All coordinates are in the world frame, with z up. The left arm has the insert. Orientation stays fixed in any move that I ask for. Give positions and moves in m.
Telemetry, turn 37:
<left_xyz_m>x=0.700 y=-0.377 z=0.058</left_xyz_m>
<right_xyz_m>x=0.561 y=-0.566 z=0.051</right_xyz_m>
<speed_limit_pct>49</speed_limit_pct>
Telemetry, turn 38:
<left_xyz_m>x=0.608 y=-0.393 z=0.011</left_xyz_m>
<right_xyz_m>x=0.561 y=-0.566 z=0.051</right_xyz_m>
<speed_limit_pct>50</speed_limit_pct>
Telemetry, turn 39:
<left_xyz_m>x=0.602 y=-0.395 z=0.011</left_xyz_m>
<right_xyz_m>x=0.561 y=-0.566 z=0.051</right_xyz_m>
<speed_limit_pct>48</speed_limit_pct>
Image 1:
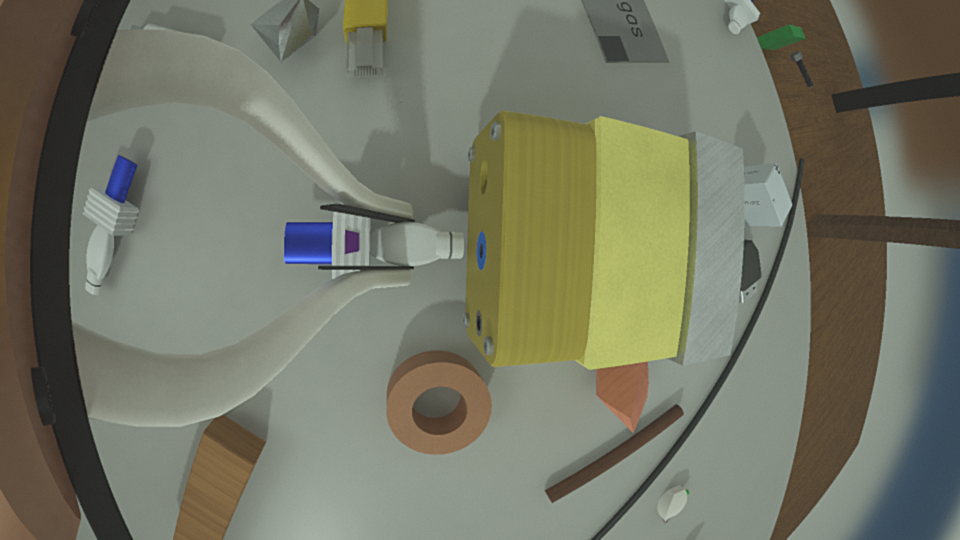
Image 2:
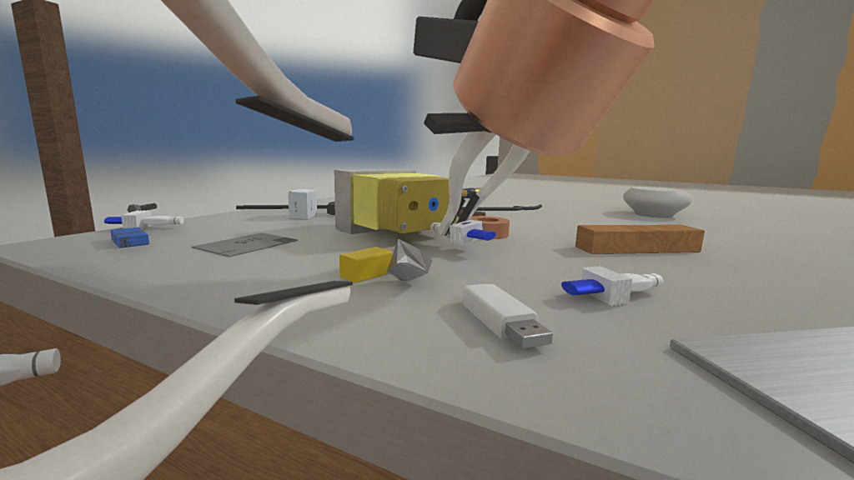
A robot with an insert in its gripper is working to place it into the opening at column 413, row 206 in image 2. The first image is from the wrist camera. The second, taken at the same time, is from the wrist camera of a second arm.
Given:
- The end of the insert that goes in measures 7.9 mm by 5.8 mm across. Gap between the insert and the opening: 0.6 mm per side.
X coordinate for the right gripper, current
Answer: 0.561
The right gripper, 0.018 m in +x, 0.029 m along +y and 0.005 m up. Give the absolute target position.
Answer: x=0.579 y=-0.537 z=0.056
